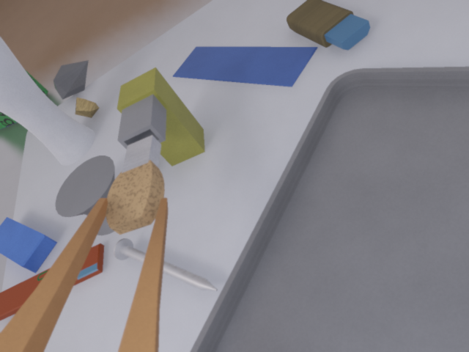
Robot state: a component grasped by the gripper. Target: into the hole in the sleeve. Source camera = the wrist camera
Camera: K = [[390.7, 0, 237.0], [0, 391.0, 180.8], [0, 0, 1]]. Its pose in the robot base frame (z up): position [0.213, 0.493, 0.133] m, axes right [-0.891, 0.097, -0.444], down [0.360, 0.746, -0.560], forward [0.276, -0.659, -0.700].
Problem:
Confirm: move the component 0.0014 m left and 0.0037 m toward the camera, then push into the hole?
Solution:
Not yet. That move goes the wrong way. Tilt the component's back end 3 deg right and 3 deg toward the camera, pivoting on its tip. Shift the component 0.0014 m left and 0.0037 m away from the camera. Then slide it straight in.
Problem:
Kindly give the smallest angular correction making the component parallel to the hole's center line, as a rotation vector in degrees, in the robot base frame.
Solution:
[0, 0, 4]
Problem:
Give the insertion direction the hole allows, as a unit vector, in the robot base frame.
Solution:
[0.00, -1.00, 0.00]
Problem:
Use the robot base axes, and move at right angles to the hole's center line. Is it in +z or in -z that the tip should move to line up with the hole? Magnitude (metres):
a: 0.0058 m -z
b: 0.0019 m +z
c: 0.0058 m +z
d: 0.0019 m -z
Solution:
d
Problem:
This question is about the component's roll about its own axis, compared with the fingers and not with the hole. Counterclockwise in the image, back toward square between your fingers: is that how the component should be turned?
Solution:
No
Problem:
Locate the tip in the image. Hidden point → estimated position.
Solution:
[144, 144]
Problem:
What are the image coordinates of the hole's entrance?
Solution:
[141, 140]
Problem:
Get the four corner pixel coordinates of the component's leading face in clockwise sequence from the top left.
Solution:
[128, 145], [152, 134], [160, 143], [137, 153]
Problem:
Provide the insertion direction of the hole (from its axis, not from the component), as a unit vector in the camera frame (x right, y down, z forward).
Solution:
[-0.10, -0.75, 0.66]
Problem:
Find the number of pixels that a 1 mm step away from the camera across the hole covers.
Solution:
1.6
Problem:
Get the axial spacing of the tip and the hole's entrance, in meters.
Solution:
0.0063 m
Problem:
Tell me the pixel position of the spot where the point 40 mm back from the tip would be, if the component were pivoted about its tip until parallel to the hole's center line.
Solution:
[138, 219]
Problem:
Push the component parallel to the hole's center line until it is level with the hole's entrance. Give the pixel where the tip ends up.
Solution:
[145, 134]
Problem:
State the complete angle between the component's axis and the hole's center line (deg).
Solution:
4 deg
